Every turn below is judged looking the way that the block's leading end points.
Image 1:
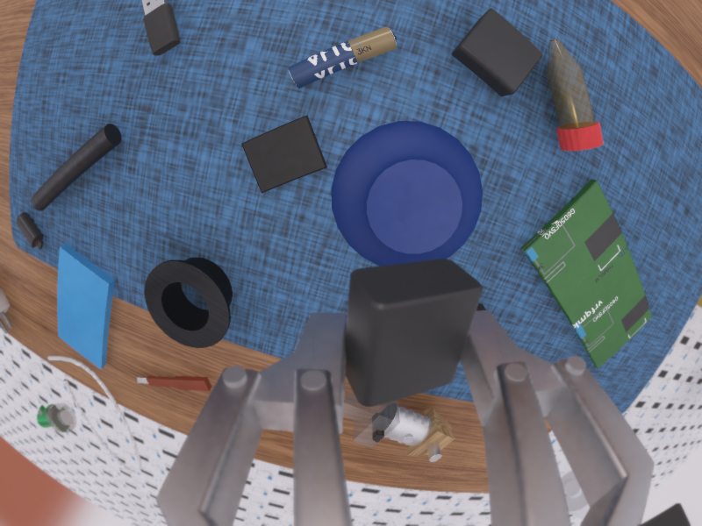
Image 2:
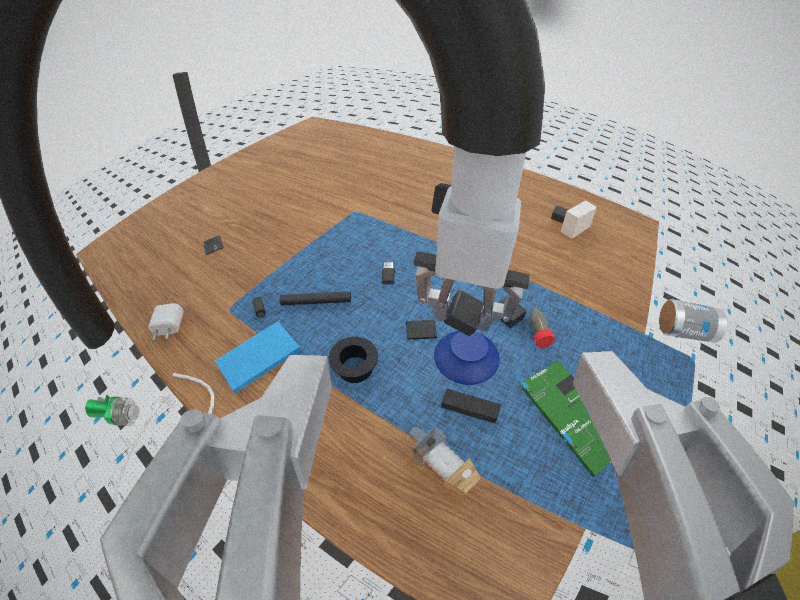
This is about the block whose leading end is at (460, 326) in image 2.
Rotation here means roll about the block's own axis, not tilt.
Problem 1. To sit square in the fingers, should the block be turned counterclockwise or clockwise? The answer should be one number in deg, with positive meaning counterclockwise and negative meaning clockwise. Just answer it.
-21
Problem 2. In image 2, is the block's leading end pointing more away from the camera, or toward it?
Toward
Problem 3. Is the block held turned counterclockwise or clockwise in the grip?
Counterclockwise
